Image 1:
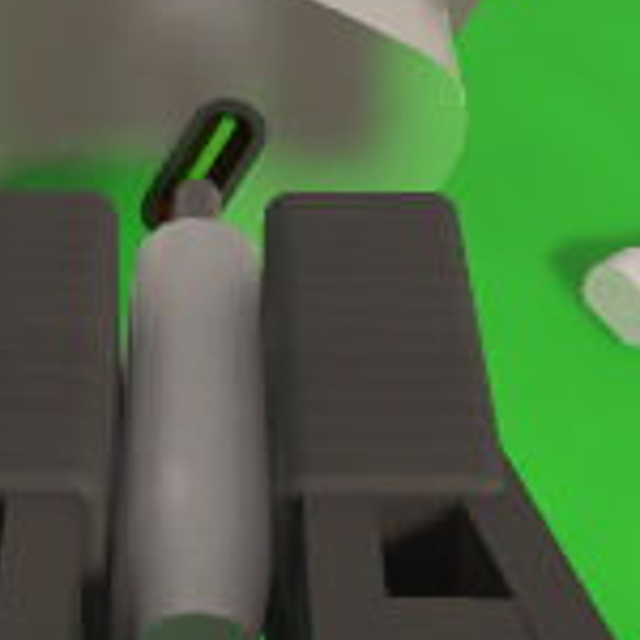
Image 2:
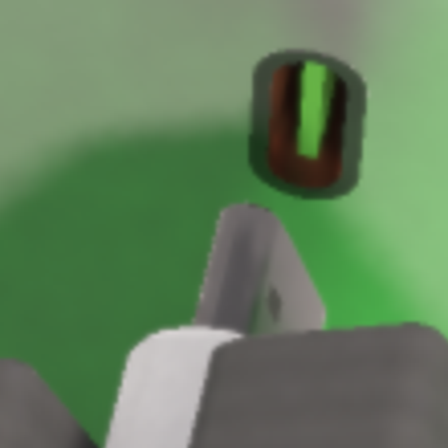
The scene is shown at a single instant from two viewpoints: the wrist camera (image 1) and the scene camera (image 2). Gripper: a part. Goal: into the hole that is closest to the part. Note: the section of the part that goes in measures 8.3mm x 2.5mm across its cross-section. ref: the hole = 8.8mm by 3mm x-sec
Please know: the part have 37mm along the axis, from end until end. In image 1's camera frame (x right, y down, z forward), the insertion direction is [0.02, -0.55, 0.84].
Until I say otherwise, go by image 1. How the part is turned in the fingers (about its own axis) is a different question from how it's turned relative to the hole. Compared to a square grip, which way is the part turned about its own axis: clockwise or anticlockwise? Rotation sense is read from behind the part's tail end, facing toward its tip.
clockwise
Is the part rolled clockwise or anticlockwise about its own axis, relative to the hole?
anticlockwise
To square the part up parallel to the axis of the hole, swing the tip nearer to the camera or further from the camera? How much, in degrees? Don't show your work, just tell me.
0 degrees
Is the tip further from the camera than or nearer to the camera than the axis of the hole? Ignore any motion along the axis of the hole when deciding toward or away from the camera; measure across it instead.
further
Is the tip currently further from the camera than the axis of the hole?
yes
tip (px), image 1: [189, 240]
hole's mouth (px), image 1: [202, 172]
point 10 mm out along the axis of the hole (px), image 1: [203, 265]
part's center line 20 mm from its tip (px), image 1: [189, 457]
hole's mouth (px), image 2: [307, 125]
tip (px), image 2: [274, 260]
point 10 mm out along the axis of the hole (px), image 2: [256, 336]
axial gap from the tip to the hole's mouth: 6 mm
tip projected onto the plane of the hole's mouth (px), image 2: [302, 143]
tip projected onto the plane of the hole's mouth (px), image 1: [190, 189]
